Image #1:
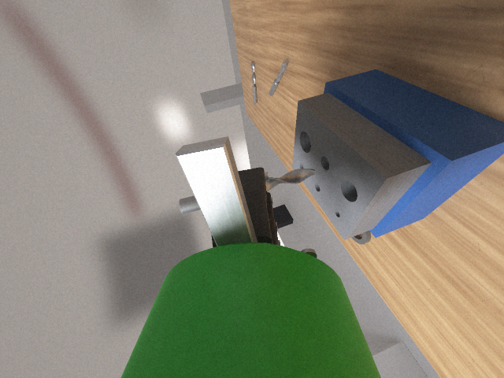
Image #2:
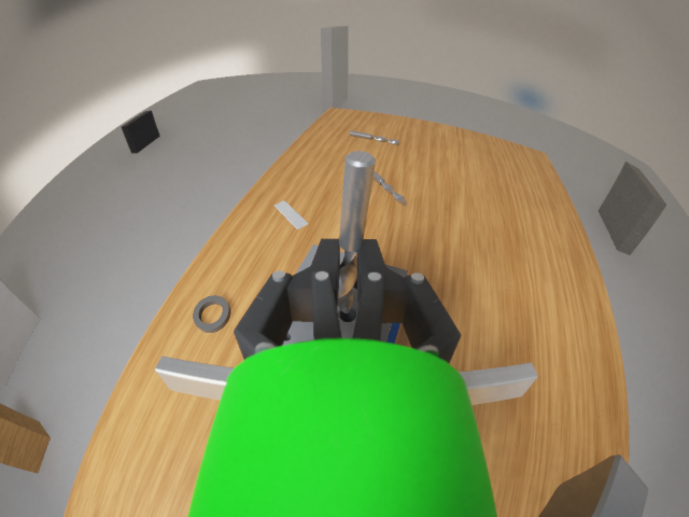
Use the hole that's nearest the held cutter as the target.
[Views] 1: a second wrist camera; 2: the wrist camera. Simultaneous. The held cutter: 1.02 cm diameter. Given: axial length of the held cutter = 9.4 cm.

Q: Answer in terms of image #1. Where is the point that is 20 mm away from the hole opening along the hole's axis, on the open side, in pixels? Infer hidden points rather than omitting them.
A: (299, 171)
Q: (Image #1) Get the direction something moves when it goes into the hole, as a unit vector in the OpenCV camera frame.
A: [0.94, -0.31, 0.13]
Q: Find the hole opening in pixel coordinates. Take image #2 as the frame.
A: (348, 313)
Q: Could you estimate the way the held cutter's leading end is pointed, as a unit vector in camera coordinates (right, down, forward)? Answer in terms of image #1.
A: [0.96, -0.25, 0.16]
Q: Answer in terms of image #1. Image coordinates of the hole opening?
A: (324, 163)
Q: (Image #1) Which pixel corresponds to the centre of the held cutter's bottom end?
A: (311, 172)
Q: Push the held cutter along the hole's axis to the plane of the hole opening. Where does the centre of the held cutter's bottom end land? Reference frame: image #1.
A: (325, 167)
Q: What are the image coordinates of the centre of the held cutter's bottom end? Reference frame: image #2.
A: (343, 306)
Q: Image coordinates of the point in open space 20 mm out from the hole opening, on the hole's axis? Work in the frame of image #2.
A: (348, 295)
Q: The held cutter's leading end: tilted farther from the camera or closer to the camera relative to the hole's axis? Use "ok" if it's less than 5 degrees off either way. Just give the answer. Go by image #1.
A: ok
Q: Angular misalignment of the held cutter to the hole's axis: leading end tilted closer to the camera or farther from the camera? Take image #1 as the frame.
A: farther
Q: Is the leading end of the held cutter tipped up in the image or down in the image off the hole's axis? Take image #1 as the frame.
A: down
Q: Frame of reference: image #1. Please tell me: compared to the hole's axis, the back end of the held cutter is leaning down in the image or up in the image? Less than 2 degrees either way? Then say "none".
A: up
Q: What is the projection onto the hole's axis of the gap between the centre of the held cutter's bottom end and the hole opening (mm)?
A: 11.0 mm
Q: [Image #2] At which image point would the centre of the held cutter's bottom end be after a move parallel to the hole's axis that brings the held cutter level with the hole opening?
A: (343, 316)
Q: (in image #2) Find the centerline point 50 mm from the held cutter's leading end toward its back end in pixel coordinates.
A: (350, 247)
